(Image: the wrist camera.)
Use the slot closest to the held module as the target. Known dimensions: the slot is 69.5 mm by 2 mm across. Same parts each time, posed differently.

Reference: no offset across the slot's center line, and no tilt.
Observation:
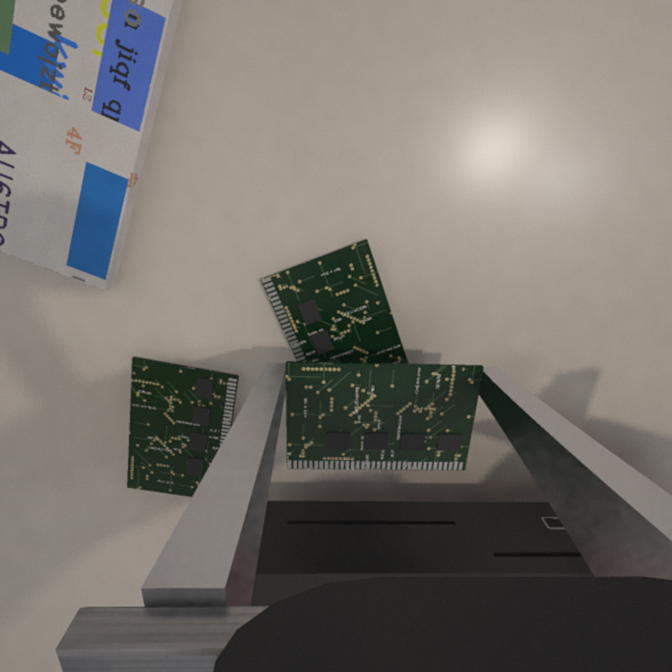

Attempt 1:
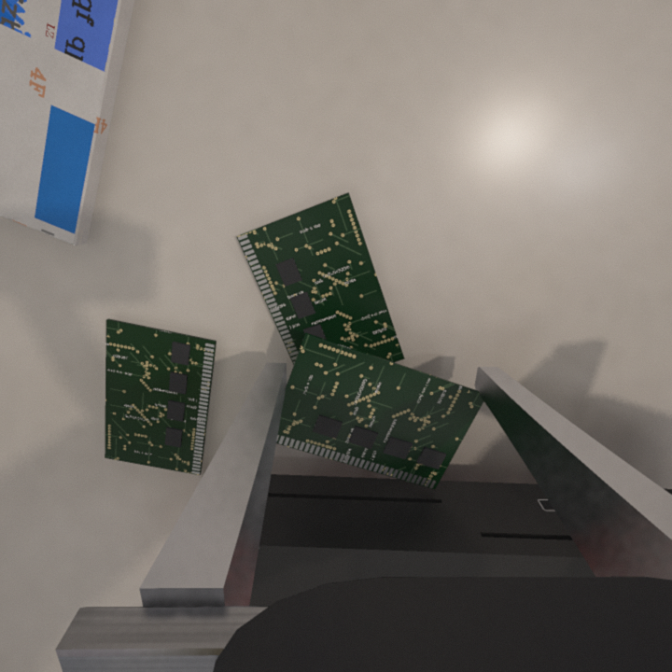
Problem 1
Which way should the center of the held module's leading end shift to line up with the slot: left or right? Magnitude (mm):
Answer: 0 mm

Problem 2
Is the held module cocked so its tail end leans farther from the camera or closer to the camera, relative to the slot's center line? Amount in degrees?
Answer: farther, 3 degrees

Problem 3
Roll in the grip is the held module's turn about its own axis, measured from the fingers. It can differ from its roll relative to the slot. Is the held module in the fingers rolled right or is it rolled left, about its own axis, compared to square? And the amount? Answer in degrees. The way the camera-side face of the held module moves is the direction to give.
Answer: 0 degrees

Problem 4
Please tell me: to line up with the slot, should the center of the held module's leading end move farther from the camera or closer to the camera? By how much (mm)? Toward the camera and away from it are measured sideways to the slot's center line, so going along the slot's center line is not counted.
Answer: closer, 4 mm
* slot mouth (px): (352,497)
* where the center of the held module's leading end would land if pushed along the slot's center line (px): (351,491)

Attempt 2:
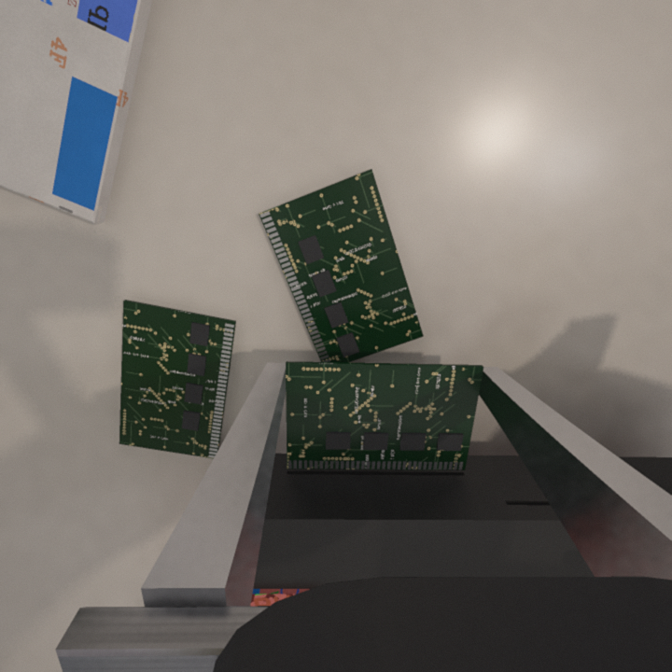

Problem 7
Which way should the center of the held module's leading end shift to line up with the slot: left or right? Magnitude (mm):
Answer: 0 mm

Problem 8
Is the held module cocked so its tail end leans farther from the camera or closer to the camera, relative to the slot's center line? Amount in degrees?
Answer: 0 degrees

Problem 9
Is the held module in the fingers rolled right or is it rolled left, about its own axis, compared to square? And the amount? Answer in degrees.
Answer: 0 degrees

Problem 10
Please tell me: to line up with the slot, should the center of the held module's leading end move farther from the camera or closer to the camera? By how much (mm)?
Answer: 0 mm
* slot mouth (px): (376,473)
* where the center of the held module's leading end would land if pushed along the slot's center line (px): (376,473)

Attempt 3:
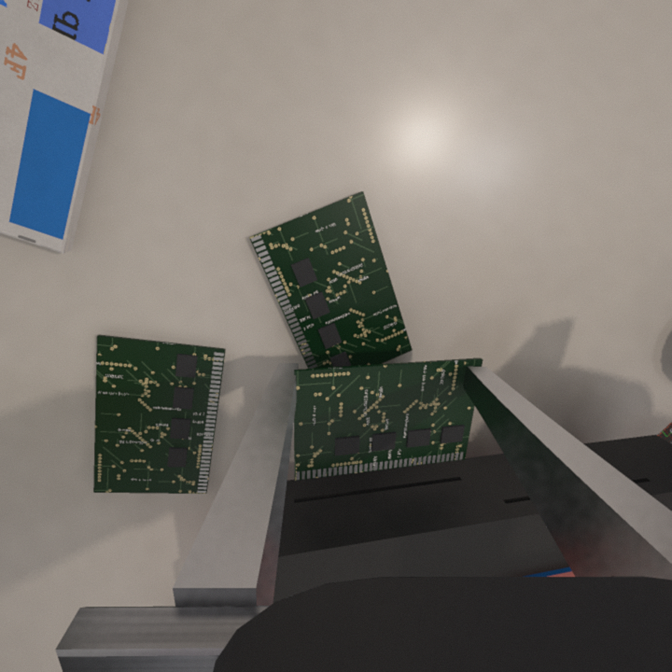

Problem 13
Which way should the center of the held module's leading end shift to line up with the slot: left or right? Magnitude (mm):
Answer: 0 mm

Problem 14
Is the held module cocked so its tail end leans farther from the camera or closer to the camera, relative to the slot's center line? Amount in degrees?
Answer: 0 degrees

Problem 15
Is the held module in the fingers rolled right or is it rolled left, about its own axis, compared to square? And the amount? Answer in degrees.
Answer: right, 11 degrees

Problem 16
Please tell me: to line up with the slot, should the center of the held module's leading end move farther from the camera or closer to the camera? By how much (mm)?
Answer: 0 mm
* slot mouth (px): (381,489)
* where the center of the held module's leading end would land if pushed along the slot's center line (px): (381,489)

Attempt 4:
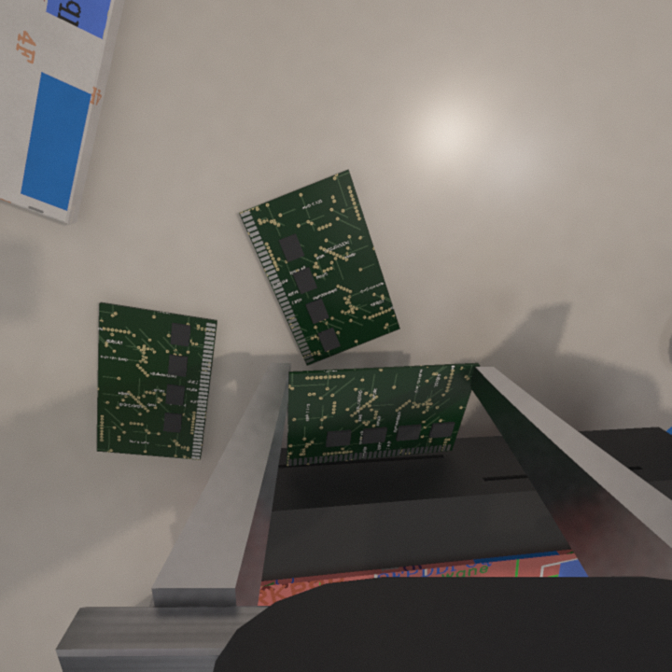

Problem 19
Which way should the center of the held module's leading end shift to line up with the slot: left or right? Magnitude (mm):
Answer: left, 4 mm

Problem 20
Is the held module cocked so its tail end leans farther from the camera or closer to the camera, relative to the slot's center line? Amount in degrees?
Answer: closer, 10 degrees

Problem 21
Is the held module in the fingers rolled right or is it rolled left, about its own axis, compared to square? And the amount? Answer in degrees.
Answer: right, 9 degrees
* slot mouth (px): (362,461)
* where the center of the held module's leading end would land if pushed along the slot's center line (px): (372,461)

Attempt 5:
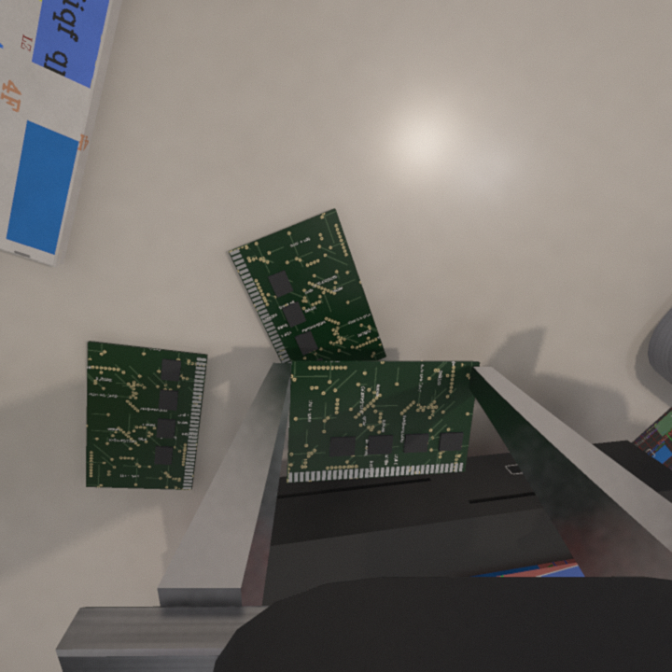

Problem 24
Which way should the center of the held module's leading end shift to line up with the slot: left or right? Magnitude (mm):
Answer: left, 10 mm

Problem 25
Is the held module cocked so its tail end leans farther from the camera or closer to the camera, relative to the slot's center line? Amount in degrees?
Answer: farther, 9 degrees

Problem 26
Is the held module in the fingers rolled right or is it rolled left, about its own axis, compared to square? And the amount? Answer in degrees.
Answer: right, 10 degrees

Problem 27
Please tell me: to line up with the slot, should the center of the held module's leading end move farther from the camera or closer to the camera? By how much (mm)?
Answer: farther, 12 mm
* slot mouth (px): (353,488)
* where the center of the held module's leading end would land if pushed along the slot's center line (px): (376,513)

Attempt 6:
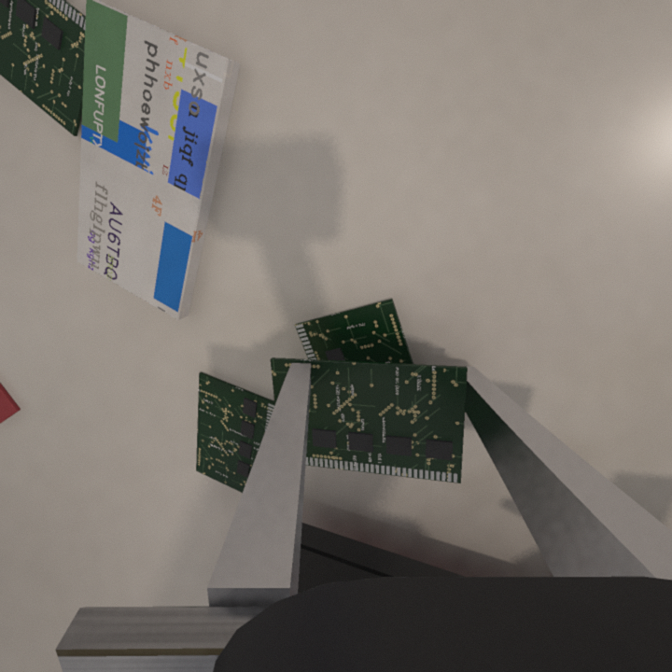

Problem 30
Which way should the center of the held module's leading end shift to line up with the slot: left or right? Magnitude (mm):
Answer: right, 4 mm

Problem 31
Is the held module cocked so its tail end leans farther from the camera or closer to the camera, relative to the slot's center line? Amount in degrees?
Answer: farther, 6 degrees

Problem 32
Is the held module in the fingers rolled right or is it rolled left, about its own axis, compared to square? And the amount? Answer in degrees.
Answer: left, 16 degrees

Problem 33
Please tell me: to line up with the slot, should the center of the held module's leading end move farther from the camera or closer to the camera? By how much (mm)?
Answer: closer, 4 mm
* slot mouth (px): (370,570)
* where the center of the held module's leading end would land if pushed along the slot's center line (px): (360,560)

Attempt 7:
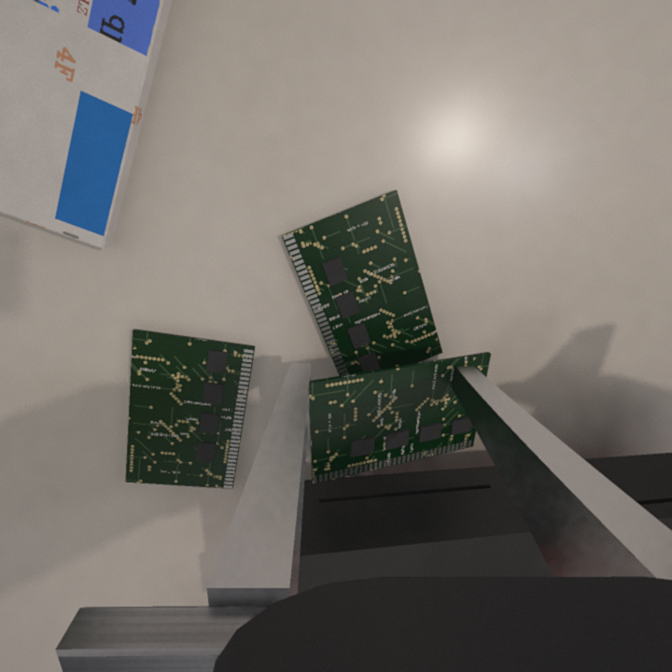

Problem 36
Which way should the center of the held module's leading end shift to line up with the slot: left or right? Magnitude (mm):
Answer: right, 6 mm

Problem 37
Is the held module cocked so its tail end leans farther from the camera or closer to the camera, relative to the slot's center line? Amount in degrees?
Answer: closer, 6 degrees

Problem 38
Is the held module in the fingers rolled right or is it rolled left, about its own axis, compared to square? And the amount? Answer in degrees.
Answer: right, 15 degrees

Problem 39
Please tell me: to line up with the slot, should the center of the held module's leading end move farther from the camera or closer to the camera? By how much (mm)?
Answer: closer, 5 mm
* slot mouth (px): (407,493)
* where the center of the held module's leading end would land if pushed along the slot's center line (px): (394,481)
